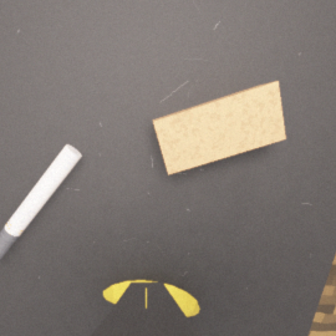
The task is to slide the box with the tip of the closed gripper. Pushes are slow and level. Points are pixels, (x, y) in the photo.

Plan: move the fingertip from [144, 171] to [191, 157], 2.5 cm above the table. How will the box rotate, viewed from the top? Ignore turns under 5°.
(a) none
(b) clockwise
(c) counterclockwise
c
